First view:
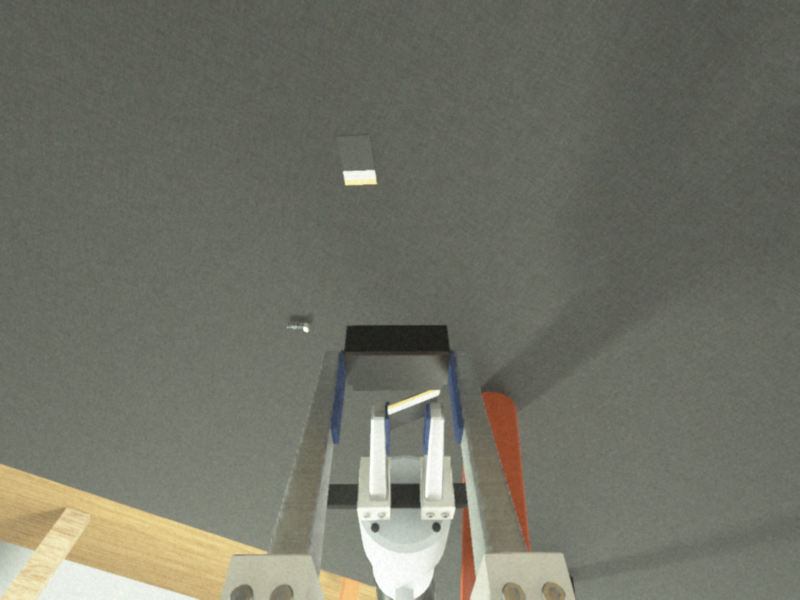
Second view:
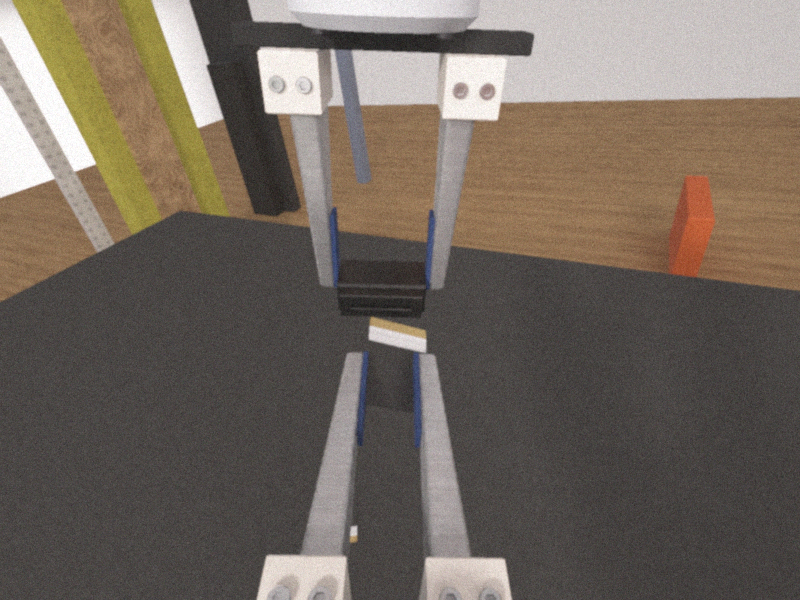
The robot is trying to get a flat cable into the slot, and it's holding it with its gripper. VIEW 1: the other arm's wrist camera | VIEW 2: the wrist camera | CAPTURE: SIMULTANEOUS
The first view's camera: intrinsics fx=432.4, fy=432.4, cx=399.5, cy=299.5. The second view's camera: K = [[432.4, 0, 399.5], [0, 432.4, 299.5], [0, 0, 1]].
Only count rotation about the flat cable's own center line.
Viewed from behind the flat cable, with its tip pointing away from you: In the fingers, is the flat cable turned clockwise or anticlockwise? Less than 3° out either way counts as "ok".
Clockwise
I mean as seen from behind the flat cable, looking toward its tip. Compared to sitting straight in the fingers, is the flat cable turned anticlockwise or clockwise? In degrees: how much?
Clockwise, 22°
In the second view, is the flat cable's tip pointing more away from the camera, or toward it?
Away
